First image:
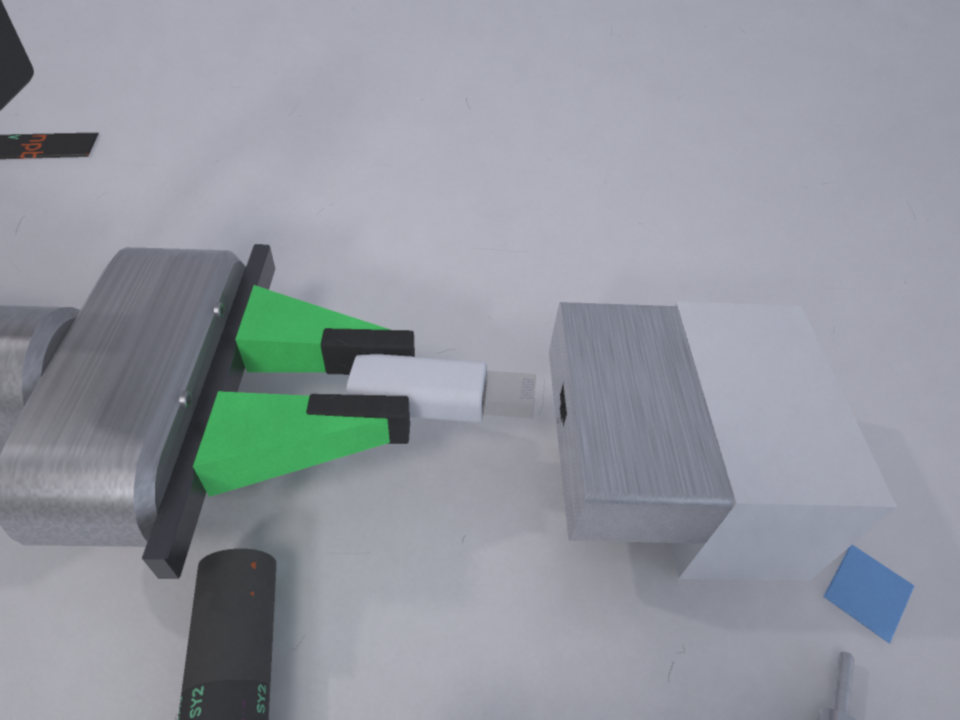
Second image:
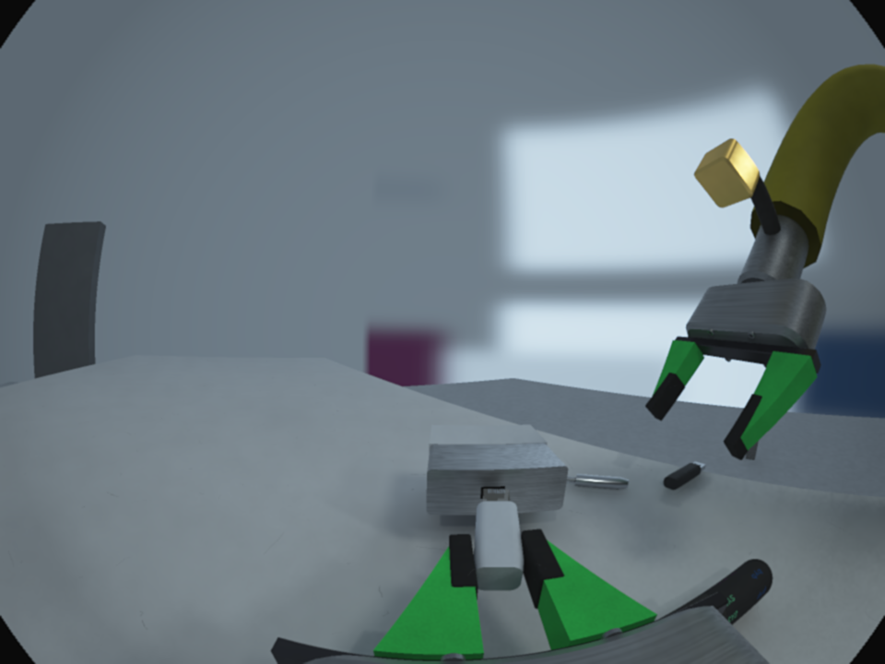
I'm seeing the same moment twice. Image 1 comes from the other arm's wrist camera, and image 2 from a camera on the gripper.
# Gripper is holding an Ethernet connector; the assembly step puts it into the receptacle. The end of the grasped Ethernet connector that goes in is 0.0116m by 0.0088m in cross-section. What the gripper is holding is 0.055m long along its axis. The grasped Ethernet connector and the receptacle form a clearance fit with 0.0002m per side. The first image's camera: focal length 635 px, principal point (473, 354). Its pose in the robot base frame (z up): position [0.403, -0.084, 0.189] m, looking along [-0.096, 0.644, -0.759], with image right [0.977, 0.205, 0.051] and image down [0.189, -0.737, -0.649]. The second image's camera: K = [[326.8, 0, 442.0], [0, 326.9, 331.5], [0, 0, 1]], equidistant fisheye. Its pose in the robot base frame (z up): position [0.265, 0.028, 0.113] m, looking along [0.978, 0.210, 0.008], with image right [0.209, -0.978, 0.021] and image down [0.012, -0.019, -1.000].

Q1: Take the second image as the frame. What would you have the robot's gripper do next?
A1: Tilt the Ethernet connector's back end 8° right and 2° closer to the camera, pivoting on its tip. Move the Ethernet connector 1.1 mm left and 3.5 mm farther from the camera. Then slide it straight in.
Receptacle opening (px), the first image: (563, 404)
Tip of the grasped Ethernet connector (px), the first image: (534, 396)
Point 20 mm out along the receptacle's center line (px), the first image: (496, 402)
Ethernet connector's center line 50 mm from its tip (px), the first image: (370, 383)
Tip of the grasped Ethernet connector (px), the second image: (495, 494)
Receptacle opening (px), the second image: (492, 492)
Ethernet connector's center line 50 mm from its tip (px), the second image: (497, 569)
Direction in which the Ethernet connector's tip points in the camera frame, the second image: [0.13, -0.07, 0.99]
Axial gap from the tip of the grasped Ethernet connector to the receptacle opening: 9.1 mm
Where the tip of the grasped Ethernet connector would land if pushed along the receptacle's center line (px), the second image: (493, 486)
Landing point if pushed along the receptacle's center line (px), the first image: (565, 397)
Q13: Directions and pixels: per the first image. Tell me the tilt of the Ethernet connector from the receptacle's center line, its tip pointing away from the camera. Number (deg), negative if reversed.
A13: -8
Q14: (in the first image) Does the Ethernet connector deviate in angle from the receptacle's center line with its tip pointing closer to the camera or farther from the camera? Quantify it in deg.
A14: Closer, 8°
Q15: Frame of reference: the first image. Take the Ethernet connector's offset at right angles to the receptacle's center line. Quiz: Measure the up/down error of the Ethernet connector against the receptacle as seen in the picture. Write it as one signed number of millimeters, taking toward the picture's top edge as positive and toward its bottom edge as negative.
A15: +2.2 mm
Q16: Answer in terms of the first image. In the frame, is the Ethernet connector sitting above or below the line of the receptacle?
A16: Above
